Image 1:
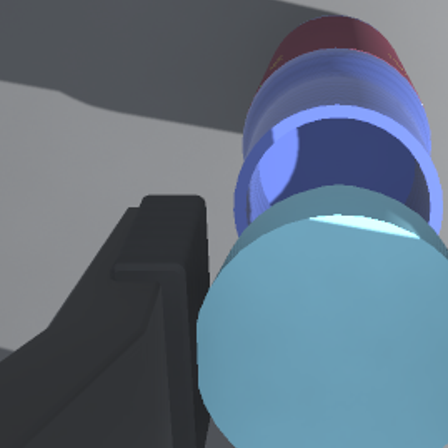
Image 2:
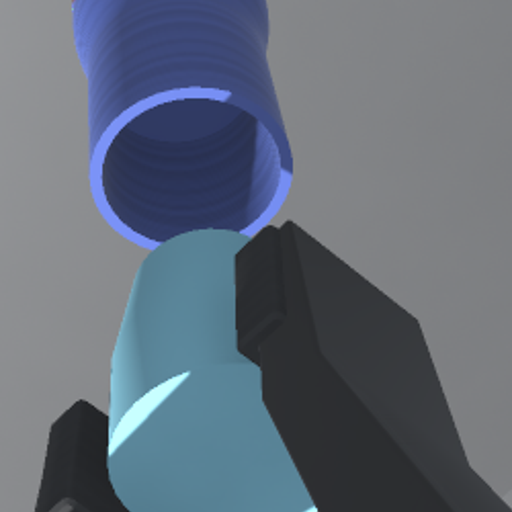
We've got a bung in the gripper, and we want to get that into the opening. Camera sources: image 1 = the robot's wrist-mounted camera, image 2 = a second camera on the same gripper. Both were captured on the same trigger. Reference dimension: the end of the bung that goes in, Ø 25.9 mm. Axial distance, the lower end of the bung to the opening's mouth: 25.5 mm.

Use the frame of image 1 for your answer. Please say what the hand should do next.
It's lined up and straight, so guide it straight in.
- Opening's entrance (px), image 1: (338, 209)
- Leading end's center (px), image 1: (339, 264)
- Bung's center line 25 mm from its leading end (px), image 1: (339, 344)
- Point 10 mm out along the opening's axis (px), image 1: (338, 228)
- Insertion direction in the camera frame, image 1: [0.00, -0.27, 0.96]
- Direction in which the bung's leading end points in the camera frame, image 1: [0.01, -0.27, 0.96]
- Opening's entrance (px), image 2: (191, 174)
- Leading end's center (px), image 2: (207, 289)
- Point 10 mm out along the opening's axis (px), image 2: (197, 216)
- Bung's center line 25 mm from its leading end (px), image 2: (229, 436)
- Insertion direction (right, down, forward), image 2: [-0.06, -0.46, 0.88]
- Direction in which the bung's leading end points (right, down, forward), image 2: [-0.07, -0.46, 0.89]
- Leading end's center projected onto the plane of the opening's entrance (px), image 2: (191, 174)
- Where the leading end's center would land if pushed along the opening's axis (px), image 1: (337, 209)
